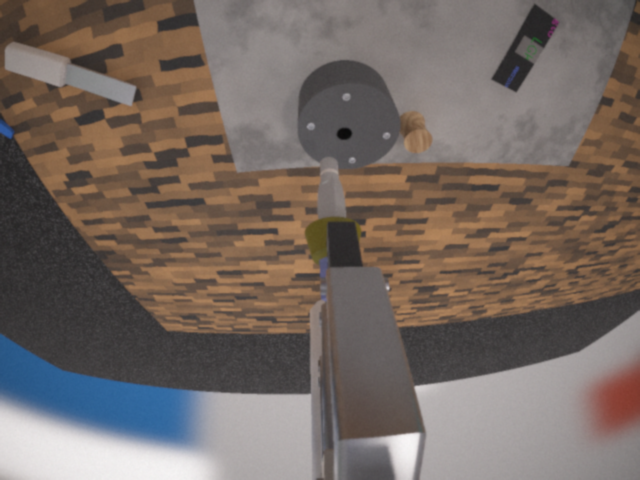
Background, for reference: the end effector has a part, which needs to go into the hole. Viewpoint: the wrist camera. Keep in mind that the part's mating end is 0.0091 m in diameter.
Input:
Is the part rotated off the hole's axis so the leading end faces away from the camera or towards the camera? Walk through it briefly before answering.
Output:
If it were straight, the part would be seen about 39° from end-on
It's seen about 46° from end-on
Its tail end leans 46 - 39 = 7° away from the camera, so its leading end points towards the camera
Answer: towards
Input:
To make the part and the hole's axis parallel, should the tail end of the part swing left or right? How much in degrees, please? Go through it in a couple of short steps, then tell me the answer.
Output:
Leading end at (328, 163)
30 mm back along its center line: (331, 210)
If it were straight, that would be at (332, 205)
The difference has a component of 1.2 px left
At about 2.23 px/mm, that's 1.2 / 2.23 = 0.5 mm
Its tail end leans asin(0.5 / 30) = 1° that way, so its leading end points right
Answer: right, 1 deg
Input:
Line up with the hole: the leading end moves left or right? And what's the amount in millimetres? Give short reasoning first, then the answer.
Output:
Leading end at (328, 163), hole at (344, 133)
Gap along the axis ≈ 30.5 mm
Pushed straight in, it lands at (325, 130)
Its miss has a component of 17.9 px left
Scale that way ≈ 1.72 px/mm
Offset = 17.9 / 1.72 = 10.4 mm
Answer: right, 10.4 mm
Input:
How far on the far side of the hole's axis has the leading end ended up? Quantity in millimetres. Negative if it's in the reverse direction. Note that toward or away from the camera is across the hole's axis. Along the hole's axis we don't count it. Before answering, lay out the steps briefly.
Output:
Leading end at (328, 163), hole at (344, 133)
Gap along the axis ≈ 30.5 mm
Pushed straight in, it lands at (325, 130)
Its miss has a component of 5.7 px towards the camera
Scale that way ≈ 1.41 px/mm
Offset = 5.7 / 1.41 = 4.0 mm
Answer: -4.0
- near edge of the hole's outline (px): (343, 127)
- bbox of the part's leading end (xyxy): [320, 157, 337, 168]
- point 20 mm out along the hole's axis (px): (347, 154)
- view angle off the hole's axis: 34 deg
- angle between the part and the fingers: 18 deg
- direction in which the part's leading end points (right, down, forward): [-0.04, -0.85, 0.52]
